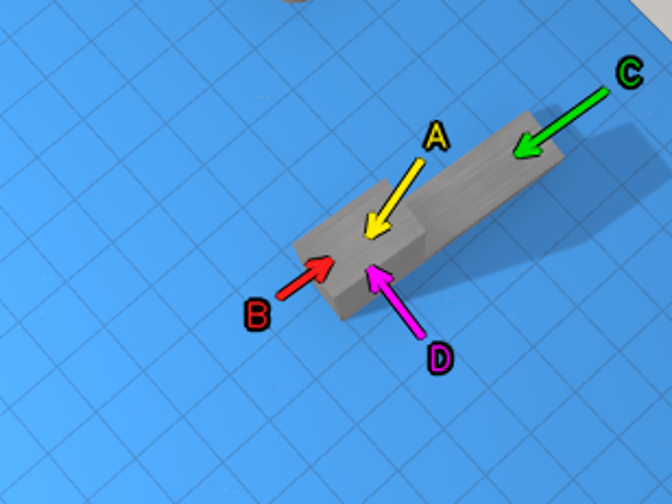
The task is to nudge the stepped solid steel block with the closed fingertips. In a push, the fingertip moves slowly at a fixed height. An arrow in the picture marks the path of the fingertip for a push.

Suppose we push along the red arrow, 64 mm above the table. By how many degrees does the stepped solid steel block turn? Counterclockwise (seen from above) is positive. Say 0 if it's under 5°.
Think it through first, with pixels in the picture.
The push goes from (280, 296) to (328, 261).
In the picture, it goes mostly right.
The center of mass is at (385, 240). Projected to the push's height, it's at (383, 223).
The push's line passes through the center of mass.
Pushing right, through the center of mass, slides it with almost no turn.
Answer: 0
